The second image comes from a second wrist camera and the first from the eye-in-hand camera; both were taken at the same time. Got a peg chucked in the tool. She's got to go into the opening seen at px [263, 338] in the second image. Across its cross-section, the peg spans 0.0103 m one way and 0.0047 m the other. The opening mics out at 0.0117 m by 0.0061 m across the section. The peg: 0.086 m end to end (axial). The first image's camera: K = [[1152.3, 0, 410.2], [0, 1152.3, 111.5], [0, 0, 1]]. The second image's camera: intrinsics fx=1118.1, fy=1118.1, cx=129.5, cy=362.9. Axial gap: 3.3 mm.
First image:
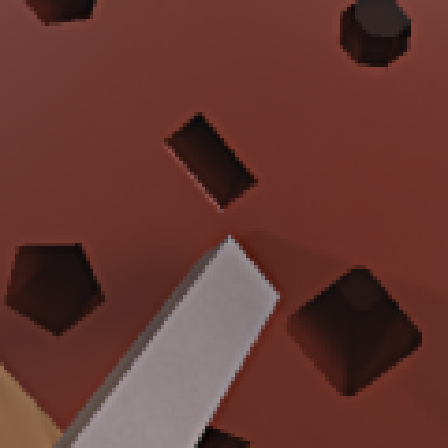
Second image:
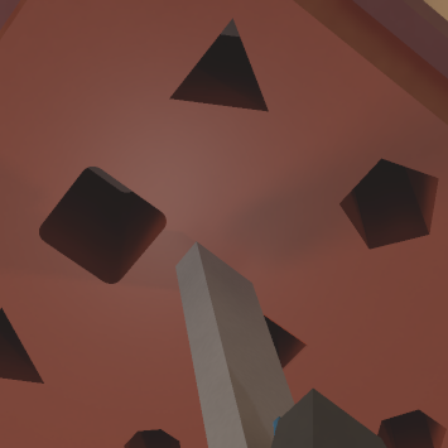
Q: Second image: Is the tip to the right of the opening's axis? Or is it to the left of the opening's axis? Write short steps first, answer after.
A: Tip at (213, 273), opening at (263, 338)
Gap along the axis ≈ 3.3 mm
Pushed straight in, it lands at (213, 262)
Its miss has a component of 47.2 px left
Scale that way ≈ 6.84 px/mm
Offset = 47.2 / 6.84 = 6.9 mm
So: left
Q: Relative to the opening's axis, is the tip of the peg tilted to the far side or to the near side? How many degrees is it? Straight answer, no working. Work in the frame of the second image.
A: far side, 7 degrees
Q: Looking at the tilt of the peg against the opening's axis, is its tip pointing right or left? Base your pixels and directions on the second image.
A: left
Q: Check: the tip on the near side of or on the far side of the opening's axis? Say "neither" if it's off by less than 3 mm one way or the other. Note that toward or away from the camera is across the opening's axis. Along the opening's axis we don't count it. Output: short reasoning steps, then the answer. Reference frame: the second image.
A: The second image: tip at (213, 273), opening at (263, 338)
The first image: tip at (242, 274), opening at (210, 162)
Let g be the gap along the axis, d the offset away from the second image's camera, and s the offset to the right in the second image
s ≈ -6.9 mm
In the second image it looks -9.7 mm out along the axis: 0.52 g + 0.86 d + 0.03 s = -9.7
In the first image it looks 8.7 mm out along the axis: 0.29 g - 0.84 d + 0.47 s = 8.7
Solving: g = 3.3 mm, d = -13.1 mm
So: near side
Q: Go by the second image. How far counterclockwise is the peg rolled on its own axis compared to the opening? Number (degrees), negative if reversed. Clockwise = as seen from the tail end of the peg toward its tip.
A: -1
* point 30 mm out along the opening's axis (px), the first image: (157, 226)
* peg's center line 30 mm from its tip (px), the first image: (164, 391)
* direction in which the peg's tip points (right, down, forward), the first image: [0.14, -0.28, 0.95]
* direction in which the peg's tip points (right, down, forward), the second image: [-0.03, -0.42, 0.91]
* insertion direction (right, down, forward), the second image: [0.07, -0.53, 0.84]
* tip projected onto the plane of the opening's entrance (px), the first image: (246, 266)
